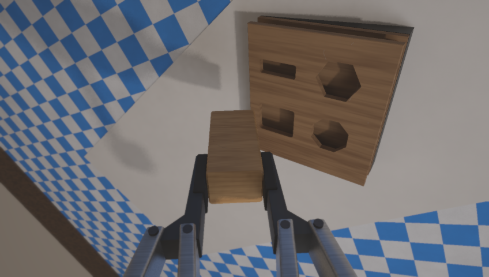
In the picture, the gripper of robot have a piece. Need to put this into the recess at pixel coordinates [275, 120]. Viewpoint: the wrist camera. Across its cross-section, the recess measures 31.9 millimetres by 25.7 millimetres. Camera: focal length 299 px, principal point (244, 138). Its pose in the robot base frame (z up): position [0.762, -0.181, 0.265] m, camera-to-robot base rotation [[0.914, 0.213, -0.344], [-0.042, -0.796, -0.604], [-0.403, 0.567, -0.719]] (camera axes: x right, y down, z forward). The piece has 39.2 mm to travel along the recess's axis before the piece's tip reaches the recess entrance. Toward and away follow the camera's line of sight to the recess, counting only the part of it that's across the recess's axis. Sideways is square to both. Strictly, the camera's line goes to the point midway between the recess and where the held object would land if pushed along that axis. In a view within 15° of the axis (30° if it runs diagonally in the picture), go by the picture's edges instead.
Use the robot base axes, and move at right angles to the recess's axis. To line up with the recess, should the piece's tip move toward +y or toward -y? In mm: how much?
-y, 14.5 mm
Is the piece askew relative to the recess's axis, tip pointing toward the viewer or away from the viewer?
away
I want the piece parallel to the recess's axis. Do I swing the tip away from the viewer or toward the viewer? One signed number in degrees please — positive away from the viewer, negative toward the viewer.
-23
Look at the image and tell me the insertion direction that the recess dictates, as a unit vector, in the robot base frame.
[0.14, 0.00, -0.99]
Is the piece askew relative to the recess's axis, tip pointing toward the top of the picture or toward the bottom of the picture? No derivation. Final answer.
up
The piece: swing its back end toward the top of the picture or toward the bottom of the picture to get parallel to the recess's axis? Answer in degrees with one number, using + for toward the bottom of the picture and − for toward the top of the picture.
-26
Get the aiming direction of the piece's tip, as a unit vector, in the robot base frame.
[-0.45, -0.01, -0.89]
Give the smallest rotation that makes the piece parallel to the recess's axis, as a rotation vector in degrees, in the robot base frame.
[1, -35, 0]
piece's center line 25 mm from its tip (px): (233, 145)
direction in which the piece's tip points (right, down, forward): [-0.05, -0.59, 0.81]
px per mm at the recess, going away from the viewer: 0.9
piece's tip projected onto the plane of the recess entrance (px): (259, 100)
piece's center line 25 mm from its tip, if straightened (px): (212, 142)
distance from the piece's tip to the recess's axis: 21.1 mm
